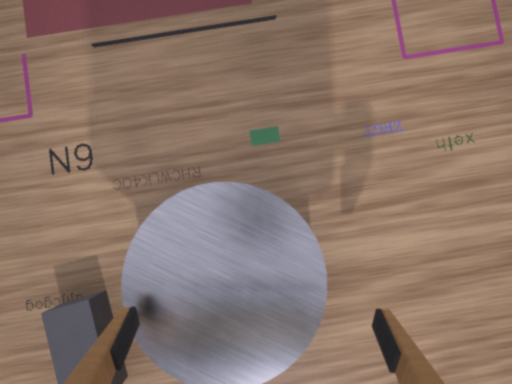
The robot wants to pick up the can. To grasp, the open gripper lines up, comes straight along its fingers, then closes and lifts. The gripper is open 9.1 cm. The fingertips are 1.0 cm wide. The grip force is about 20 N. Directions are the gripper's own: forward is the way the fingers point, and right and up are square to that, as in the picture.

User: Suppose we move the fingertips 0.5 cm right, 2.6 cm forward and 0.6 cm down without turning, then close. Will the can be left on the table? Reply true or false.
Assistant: true
